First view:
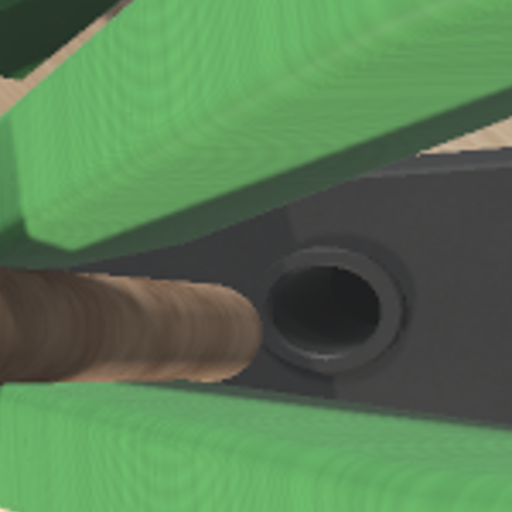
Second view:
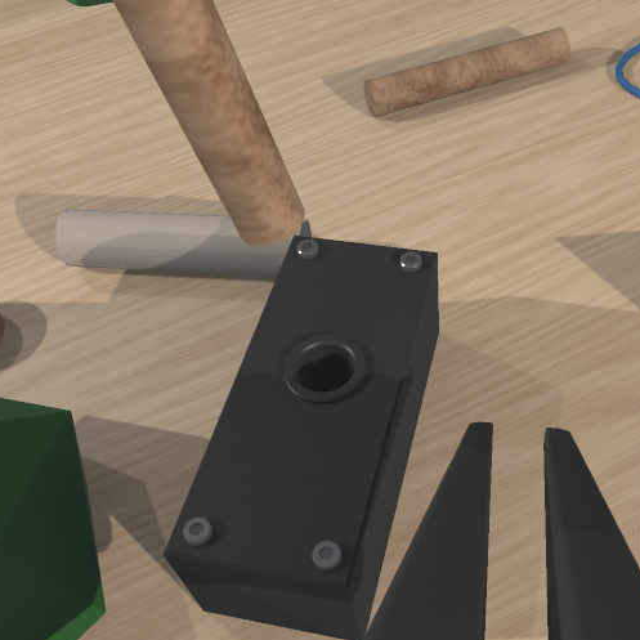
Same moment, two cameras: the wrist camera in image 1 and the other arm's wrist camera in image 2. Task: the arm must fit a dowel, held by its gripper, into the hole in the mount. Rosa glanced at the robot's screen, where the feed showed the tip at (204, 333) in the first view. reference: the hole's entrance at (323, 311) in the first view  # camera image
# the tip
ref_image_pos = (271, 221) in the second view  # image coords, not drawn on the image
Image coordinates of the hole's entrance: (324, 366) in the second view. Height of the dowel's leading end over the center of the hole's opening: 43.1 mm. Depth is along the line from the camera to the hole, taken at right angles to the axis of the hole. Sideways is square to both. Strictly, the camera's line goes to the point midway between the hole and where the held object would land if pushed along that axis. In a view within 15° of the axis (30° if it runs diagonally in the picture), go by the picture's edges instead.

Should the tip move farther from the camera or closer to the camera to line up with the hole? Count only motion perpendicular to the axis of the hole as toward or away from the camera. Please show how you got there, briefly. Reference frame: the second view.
The second view: tip at (271, 221), hole at (324, 366)
The first view: tip at (204, 333), hole at (323, 311)
Let g be the gap along the axis, d the offset away from the second view's camera, and s the offset to the right in the second view
s ≈ -3.8 mm
In the second view it looks 27.3 mm out along the axis: 0.61 g + 0.79 d + 0.01 s = 27.3
In the first view it looks 11.6 mm out along the axis: 0.3 g - 0.95 d + 0.05 s = 11.6
Solving: g = 43.2 mm, d = 1.2 mm
So: Closer
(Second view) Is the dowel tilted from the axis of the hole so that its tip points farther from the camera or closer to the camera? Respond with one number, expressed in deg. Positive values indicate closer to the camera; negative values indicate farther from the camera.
3
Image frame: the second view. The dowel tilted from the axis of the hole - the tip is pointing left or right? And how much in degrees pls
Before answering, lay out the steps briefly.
Tip at (271, 221)
30 mm back along its center line: (199, 74)
If it were straight, that would be at (234, 71)
The difference has a component of 35.1 px left
At about 6.79 px/mm, that's 35.1 / 6.79 = 5.2 mm
Its back end leans asin(5.2 / 30) = 10° that way, so its tip points right
So: Right, 10 degrees
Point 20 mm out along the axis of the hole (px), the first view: (274, 333)
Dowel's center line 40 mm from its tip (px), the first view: (49, 328)
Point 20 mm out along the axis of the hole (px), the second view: (312, 306)
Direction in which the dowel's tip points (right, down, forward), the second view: [0.23, 0.57, 0.79]
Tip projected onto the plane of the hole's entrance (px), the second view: (307, 365)
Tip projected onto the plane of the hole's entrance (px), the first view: (318, 284)
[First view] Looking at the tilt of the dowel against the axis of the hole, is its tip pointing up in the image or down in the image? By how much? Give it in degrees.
Down, 10 degrees
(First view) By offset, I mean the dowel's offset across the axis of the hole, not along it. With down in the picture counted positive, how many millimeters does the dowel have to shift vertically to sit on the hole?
3.7 mm
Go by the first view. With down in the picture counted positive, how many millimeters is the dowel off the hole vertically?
-3.7 mm
